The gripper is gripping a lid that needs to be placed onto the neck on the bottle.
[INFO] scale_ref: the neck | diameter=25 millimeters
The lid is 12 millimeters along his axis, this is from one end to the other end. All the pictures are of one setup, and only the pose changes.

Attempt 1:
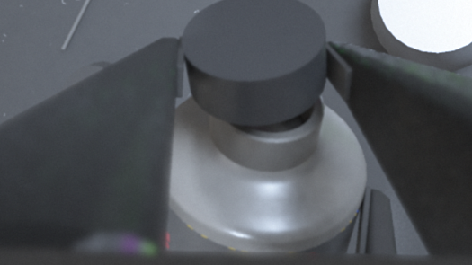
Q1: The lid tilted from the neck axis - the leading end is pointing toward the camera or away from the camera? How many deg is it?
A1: Away, 2°
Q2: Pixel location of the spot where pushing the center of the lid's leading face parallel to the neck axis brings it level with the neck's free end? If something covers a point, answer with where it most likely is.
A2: (254, 97)
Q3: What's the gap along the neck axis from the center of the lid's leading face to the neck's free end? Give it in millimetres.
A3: 5.9 mm

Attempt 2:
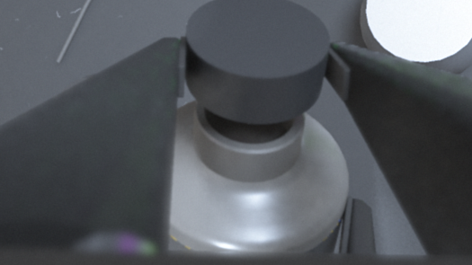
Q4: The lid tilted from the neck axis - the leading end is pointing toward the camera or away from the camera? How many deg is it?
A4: 0°
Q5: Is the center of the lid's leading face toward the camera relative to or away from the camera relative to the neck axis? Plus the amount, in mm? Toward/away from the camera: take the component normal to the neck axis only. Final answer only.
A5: 0.0 mm
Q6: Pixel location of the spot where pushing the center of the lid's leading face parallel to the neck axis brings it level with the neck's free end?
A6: (249, 110)
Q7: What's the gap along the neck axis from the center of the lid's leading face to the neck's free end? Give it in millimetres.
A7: 9.8 mm

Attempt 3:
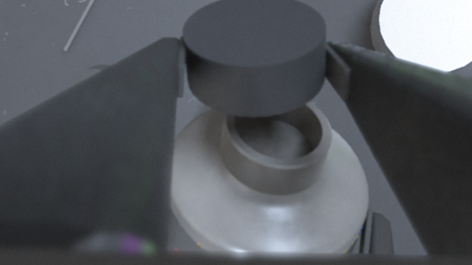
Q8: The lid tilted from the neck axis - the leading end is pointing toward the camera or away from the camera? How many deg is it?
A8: Toward, 5°
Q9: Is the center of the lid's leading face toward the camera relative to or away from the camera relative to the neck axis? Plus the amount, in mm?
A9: Toward, 1.7 mm
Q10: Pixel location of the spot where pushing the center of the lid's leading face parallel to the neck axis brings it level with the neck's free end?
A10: (246, 122)
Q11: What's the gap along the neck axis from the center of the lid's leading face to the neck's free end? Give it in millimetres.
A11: 14.7 mm

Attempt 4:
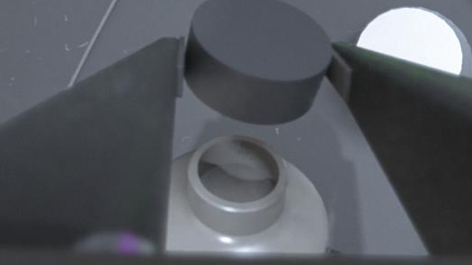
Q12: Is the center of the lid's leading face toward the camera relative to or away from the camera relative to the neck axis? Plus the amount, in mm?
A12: Toward, 2.8 mm
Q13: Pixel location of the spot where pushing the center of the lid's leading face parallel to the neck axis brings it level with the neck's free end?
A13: (239, 178)
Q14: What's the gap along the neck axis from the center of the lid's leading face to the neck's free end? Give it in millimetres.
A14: 32.2 mm
